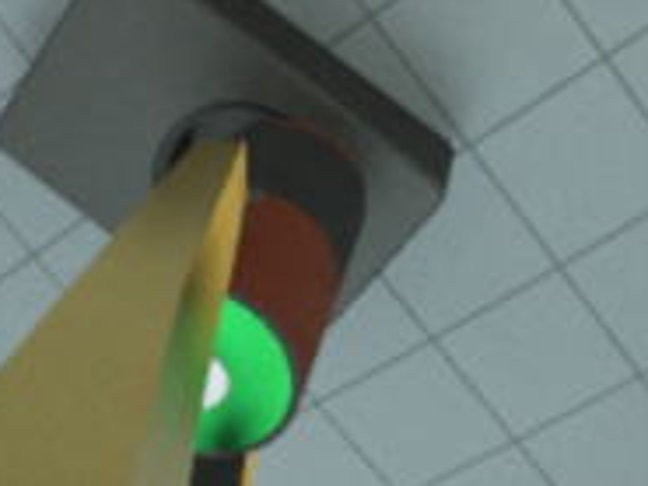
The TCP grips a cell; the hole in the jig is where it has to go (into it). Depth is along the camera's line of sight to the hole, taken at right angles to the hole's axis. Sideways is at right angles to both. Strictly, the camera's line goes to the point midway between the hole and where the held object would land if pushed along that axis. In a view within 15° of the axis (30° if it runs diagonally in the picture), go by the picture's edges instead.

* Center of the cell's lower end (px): [284, 196]
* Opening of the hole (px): [243, 191]
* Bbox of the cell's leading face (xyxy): [204, 118, 366, 269]
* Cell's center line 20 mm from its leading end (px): [253, 255]
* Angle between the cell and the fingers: 7°
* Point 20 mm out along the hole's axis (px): [208, 250]
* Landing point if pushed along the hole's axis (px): [284, 195]
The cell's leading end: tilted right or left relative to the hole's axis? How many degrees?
0°
